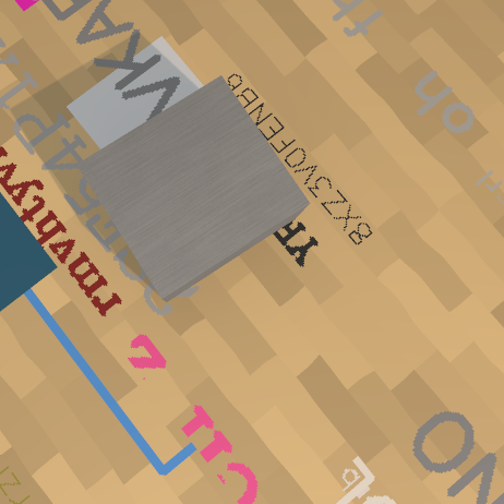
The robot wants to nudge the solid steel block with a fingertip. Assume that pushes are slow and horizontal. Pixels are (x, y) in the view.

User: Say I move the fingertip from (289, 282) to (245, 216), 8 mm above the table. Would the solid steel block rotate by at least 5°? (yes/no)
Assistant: yes
